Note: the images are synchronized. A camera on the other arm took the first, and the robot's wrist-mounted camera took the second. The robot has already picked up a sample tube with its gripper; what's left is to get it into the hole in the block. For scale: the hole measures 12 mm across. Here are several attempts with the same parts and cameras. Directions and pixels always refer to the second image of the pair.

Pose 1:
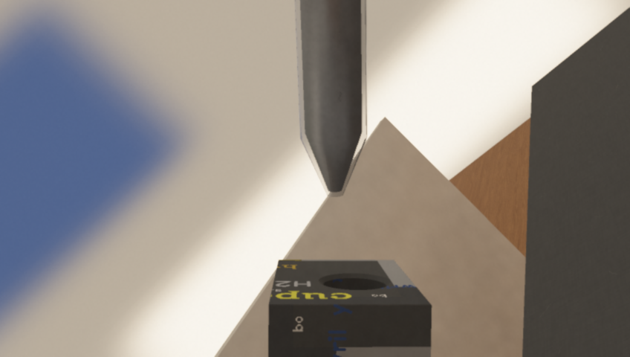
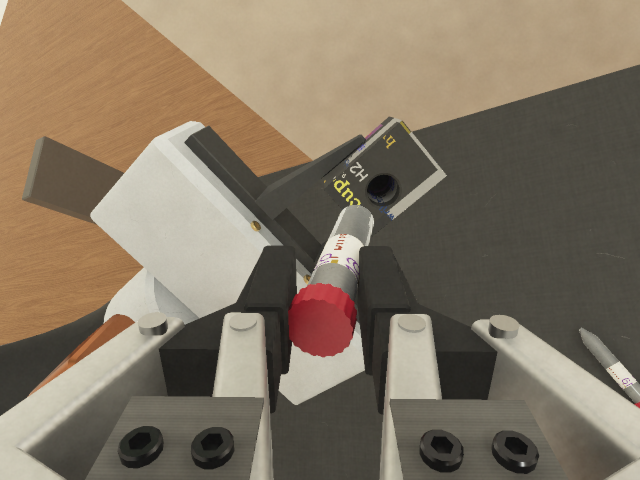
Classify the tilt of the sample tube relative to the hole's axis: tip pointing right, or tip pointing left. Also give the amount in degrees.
right, 11.0°

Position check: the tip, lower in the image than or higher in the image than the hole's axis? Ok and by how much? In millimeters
lower, 2.8 mm
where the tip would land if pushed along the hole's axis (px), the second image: (356, 198)

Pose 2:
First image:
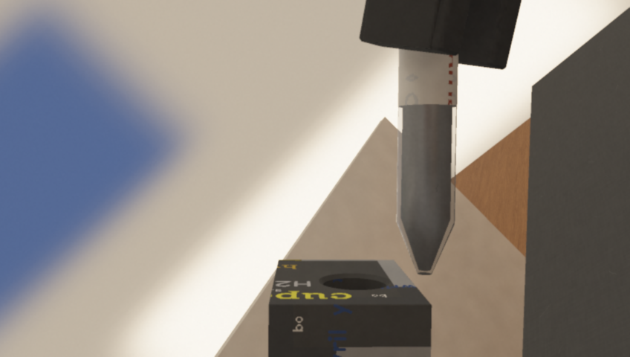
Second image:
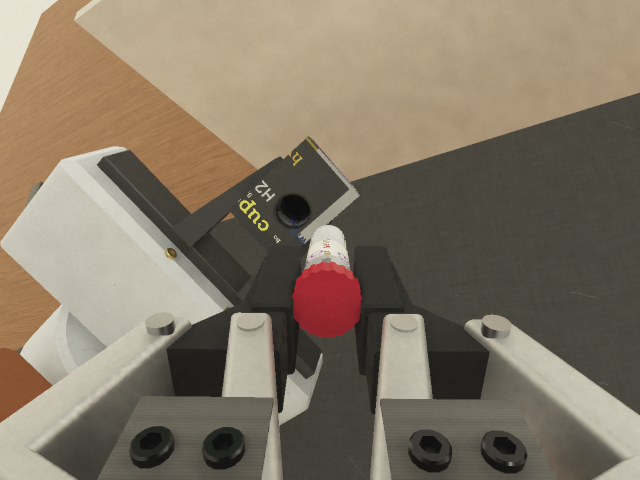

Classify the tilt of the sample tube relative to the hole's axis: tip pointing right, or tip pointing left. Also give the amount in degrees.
0.0°

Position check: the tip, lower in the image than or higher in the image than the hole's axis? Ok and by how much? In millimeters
lower, 7.9 mm
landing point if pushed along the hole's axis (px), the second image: (328, 235)

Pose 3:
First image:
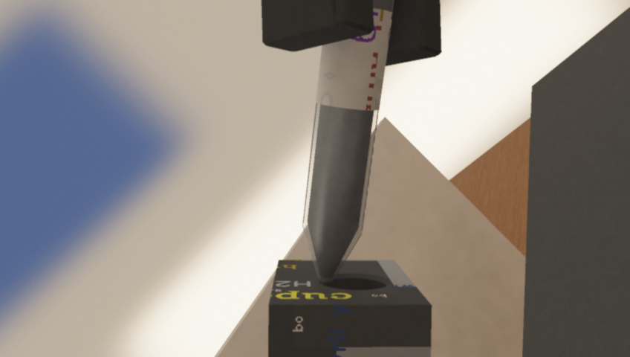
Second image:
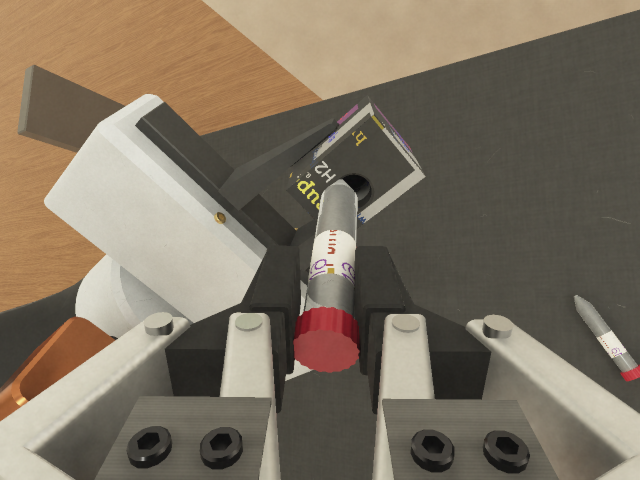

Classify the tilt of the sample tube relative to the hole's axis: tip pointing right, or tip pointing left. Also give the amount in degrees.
right, 3.8°

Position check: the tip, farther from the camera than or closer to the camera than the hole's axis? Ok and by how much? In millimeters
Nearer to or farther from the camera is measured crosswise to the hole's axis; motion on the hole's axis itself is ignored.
closer, 3.9 mm
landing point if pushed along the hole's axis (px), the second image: (340, 182)

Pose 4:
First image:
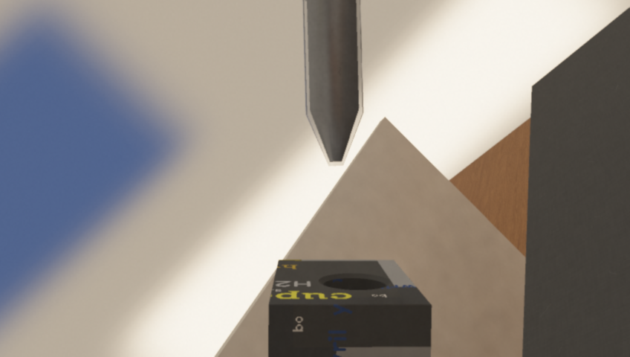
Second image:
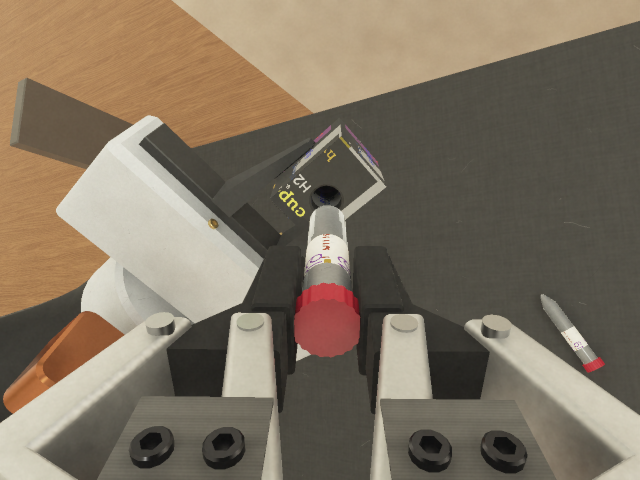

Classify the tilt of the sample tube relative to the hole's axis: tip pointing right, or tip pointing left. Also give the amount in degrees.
right, 0.1°

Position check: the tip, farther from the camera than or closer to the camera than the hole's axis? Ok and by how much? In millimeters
closer, 5.0 mm
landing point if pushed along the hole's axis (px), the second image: (327, 188)

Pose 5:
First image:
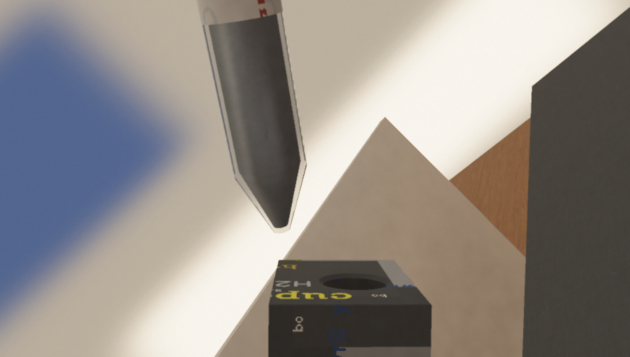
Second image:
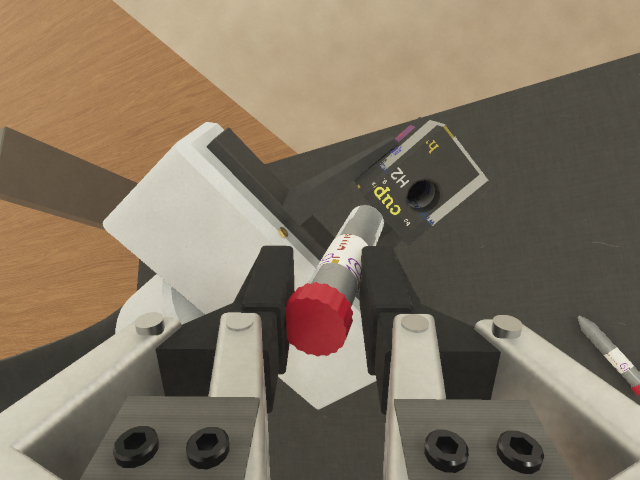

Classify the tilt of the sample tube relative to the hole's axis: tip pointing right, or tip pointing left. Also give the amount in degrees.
right, 19.3°

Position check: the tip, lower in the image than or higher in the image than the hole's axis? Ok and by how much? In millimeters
lower, 1.2 mm
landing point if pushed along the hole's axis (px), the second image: (366, 201)

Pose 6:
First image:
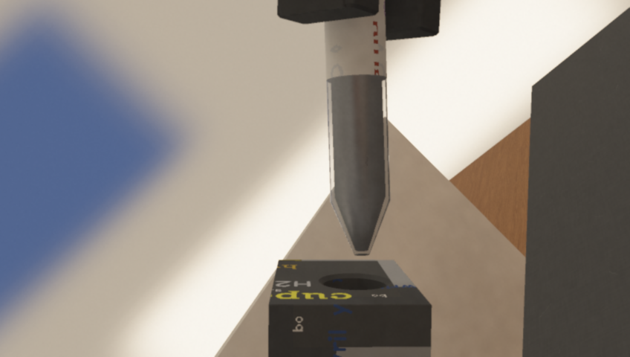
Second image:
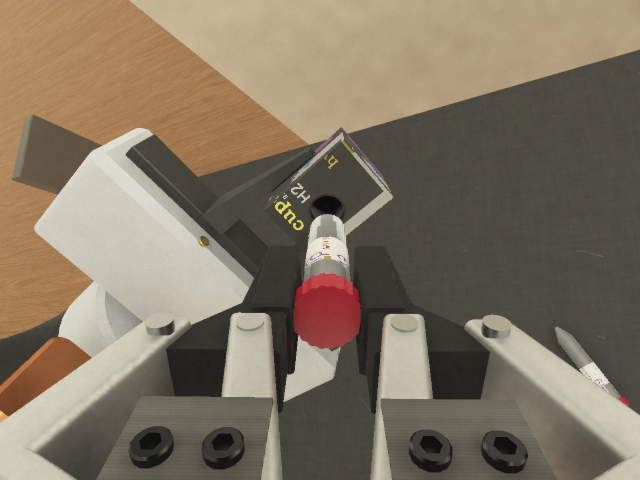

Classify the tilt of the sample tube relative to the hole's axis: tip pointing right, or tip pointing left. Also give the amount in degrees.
0.0°

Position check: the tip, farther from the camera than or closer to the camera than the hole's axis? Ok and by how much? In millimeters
farther, 1.6 mm
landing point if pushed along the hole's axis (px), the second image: (327, 217)
